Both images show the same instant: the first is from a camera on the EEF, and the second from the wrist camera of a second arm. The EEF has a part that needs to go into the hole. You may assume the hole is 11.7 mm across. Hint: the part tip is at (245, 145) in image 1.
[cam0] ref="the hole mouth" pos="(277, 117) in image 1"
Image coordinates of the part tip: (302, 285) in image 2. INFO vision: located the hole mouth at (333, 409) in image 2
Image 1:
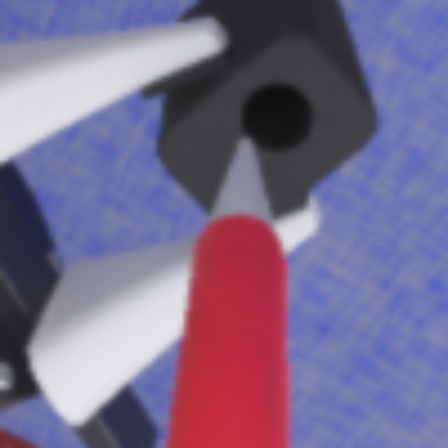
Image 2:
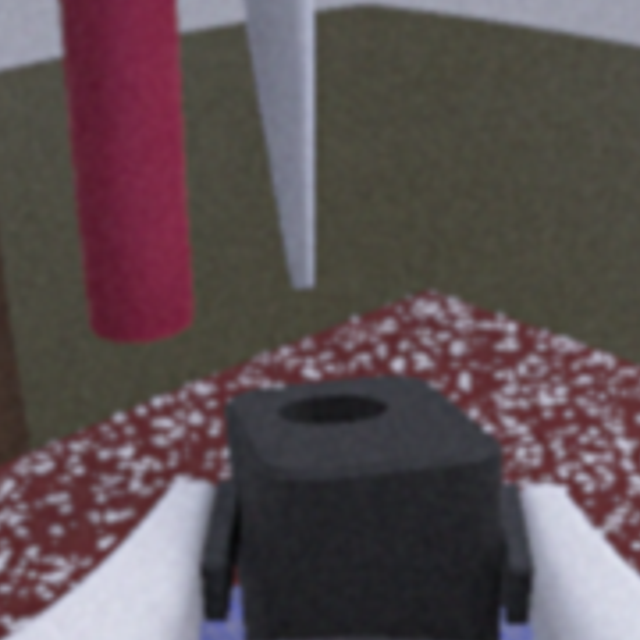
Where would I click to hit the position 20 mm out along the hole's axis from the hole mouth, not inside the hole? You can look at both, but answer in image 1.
(281, 155)

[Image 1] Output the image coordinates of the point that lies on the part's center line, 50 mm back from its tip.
(239, 255)

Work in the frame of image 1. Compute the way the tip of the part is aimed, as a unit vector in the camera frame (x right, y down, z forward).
[0.03, -0.54, 0.84]

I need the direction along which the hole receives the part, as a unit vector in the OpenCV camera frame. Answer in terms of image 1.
[0.01, -0.57, 0.82]

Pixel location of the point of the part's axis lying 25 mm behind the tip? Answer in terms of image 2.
(280, 30)

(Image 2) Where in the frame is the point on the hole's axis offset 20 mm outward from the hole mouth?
(324, 218)

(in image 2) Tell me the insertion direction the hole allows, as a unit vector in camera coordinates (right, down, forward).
[0.02, 0.92, 0.40]

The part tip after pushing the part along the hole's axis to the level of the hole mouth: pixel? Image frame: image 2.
(310, 422)

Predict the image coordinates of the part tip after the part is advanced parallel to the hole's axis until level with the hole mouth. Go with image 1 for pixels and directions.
(244, 118)

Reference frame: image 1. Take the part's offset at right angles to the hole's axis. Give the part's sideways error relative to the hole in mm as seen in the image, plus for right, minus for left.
-5.3 mm

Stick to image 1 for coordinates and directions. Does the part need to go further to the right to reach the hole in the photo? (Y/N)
Y

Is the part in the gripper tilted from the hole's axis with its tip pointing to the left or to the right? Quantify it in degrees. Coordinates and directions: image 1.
Right, 1 degree

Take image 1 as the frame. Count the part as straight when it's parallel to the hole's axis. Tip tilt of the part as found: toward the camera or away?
As found, the tip is tilted 2° away from the camera.
